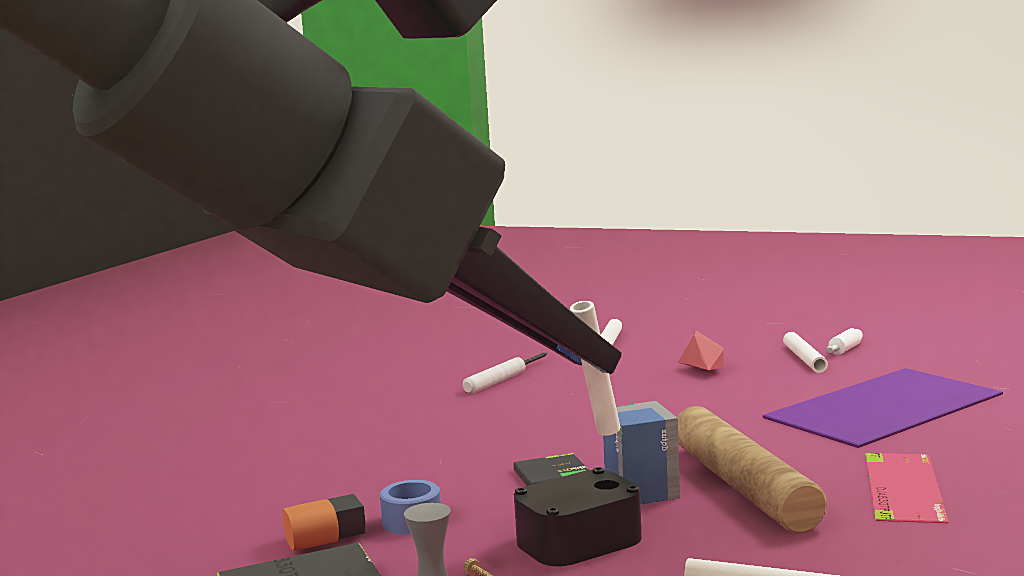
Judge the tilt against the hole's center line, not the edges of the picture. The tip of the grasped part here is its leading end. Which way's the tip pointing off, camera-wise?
Away from the camera.
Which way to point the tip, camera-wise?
Toward the camera.
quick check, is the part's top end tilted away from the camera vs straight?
no
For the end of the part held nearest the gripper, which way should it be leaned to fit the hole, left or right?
right
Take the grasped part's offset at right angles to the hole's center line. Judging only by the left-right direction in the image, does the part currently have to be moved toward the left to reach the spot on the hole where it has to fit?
Yes
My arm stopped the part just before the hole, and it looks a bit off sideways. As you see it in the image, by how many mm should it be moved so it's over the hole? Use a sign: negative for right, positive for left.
+2.1 mm
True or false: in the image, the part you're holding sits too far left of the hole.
False
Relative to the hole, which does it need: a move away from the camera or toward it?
toward
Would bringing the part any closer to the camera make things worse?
No
